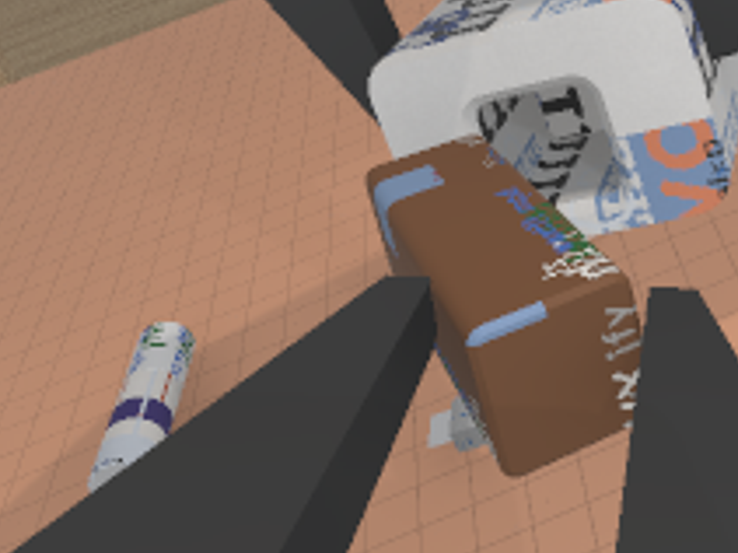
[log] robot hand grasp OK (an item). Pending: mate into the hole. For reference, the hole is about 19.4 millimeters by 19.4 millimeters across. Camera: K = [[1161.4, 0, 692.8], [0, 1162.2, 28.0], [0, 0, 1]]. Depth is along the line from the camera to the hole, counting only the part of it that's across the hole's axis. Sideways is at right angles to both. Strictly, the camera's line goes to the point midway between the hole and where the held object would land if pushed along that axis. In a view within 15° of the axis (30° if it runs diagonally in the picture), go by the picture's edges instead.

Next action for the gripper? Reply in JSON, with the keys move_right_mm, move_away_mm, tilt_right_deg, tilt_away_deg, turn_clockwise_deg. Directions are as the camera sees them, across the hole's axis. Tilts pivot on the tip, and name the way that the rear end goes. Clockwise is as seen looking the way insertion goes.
{"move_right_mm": 9.8, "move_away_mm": -10.8, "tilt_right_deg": -23, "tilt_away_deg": 25, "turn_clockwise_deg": -6}
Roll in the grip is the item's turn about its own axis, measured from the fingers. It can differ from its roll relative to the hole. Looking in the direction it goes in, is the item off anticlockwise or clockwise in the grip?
anticlockwise
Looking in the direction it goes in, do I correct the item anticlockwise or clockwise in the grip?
clockwise
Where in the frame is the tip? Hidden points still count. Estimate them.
x=437, y=204
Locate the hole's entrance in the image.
x=546, y=153
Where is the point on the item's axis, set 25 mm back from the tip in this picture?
x=483, y=264
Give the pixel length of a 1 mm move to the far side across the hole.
5.7
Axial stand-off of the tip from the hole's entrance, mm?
10.9 mm
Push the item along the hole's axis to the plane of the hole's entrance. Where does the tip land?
x=460, y=171
